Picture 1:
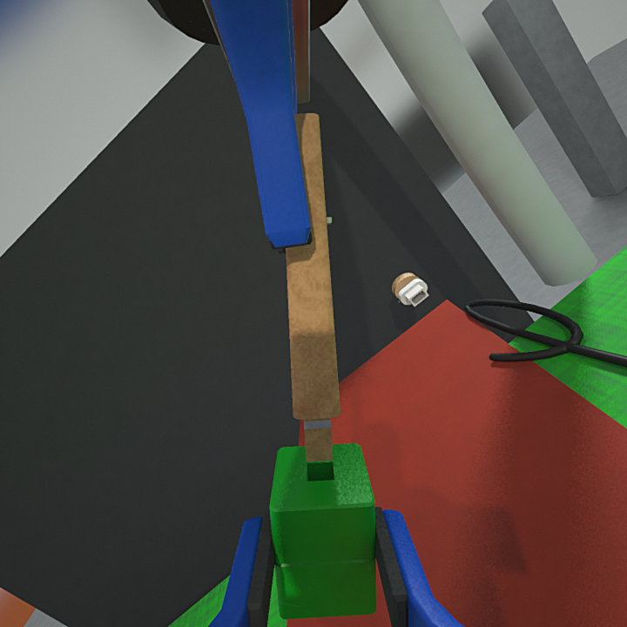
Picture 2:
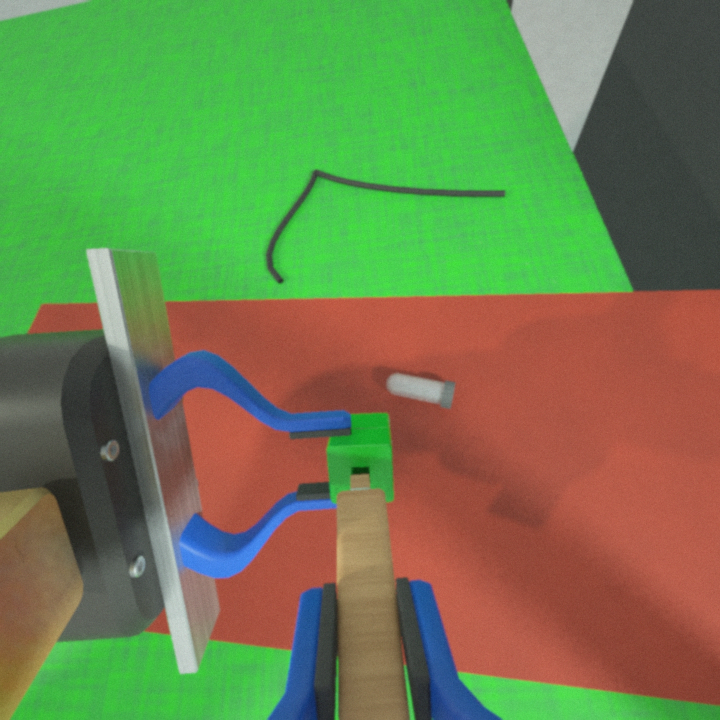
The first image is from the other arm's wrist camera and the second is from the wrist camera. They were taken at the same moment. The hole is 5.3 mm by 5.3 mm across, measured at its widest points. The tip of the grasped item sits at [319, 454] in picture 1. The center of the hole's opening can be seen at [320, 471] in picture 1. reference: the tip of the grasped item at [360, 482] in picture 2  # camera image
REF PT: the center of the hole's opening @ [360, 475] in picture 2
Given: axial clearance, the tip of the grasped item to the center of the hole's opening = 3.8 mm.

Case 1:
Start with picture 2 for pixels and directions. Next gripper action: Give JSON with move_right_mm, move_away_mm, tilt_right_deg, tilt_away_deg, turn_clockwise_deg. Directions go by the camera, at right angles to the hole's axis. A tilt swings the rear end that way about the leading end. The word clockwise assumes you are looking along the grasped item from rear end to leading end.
{"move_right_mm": 0.0, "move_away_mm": 0.0, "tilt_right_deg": -4, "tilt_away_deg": 1, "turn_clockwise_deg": 0}
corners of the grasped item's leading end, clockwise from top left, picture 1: [306, 448], [331, 446], [333, 460], [306, 462]
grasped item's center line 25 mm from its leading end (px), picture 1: [311, 327]
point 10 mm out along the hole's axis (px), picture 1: [317, 425]
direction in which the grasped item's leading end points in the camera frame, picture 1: [0.06, 0.99, 0.13]
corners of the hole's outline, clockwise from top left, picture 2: [350, 467], [369, 466], [370, 483], [351, 484]
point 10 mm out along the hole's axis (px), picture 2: [359, 496]
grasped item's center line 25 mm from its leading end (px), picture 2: [364, 548]
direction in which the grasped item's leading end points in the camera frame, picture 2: [-0.03, -0.23, 0.97]
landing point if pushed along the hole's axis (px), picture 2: [360, 475]
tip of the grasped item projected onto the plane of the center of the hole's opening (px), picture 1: [320, 471]
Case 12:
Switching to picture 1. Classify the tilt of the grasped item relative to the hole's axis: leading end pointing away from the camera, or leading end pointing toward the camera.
toward
